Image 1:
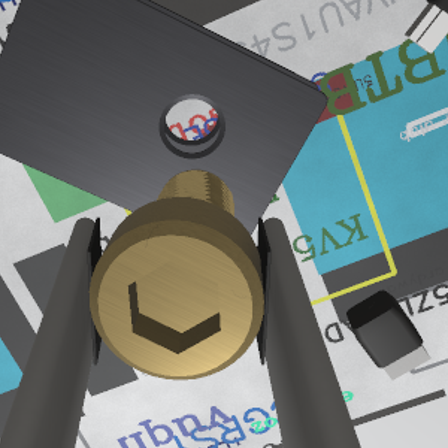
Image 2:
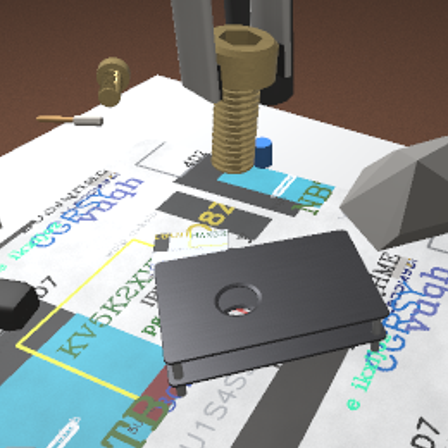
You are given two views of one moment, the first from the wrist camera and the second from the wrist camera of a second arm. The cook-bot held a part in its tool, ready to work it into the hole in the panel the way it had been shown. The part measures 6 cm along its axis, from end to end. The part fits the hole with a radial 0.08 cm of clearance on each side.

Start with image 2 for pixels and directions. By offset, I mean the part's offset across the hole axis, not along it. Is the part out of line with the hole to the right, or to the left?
right

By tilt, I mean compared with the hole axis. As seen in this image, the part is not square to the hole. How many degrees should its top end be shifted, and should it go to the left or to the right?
6.9 degrees, to the left

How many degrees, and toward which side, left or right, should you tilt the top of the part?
6.9 degrees, left

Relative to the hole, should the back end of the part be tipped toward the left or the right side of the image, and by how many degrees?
Toward the left side, 6.9 degrees

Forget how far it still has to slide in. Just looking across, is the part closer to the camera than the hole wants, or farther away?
closer

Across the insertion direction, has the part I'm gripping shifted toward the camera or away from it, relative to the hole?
It has shifted toward the camera.
